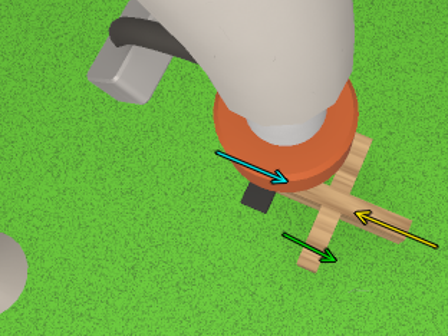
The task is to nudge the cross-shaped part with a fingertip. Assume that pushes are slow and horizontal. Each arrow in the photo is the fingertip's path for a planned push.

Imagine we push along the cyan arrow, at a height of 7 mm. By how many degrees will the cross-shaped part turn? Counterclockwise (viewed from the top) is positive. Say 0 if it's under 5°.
0

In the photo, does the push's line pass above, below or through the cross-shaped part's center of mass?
Through it

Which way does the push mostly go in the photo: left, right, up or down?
right

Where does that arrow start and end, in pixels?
From (217, 152) to (285, 181)
